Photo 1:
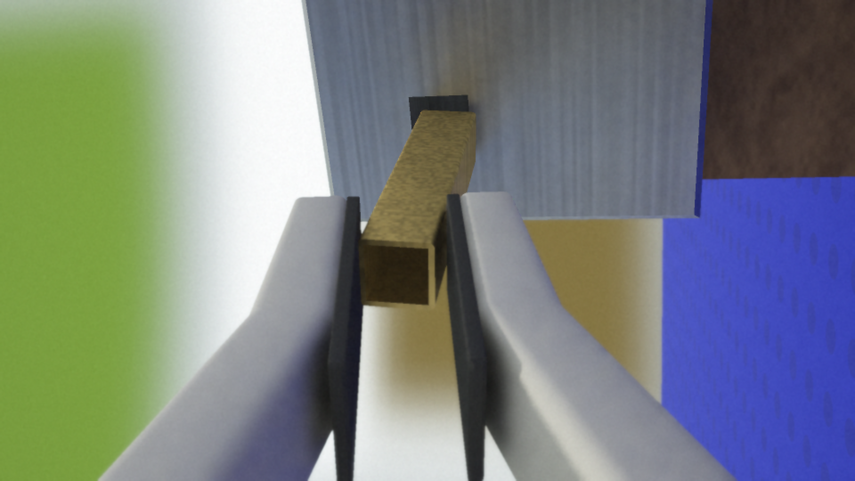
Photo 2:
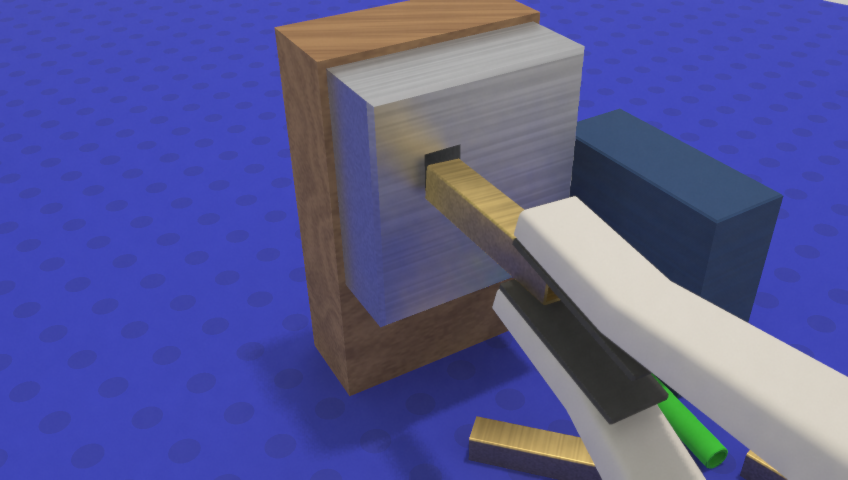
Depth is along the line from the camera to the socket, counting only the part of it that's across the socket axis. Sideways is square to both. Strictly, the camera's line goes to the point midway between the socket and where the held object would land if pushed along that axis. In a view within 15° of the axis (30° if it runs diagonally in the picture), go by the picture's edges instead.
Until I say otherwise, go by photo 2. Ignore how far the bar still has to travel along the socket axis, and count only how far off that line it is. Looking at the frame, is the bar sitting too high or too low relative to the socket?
Too low

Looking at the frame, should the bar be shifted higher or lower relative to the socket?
Higher

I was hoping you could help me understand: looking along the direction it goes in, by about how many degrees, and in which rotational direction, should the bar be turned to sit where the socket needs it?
4° counterclockwise

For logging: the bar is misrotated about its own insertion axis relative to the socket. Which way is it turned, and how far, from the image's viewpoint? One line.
clockwise 4 degrees
